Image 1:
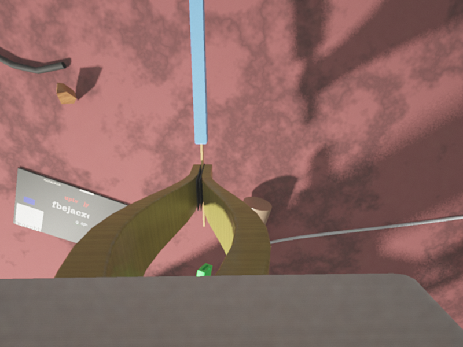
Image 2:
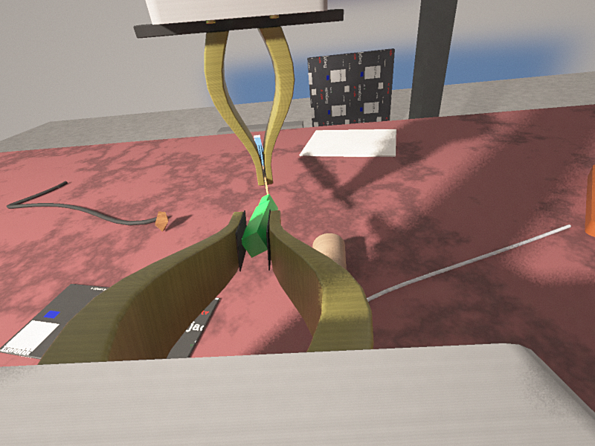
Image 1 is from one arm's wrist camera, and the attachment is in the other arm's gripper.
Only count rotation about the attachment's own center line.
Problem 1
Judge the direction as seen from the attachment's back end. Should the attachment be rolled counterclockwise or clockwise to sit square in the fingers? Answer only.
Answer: clockwise
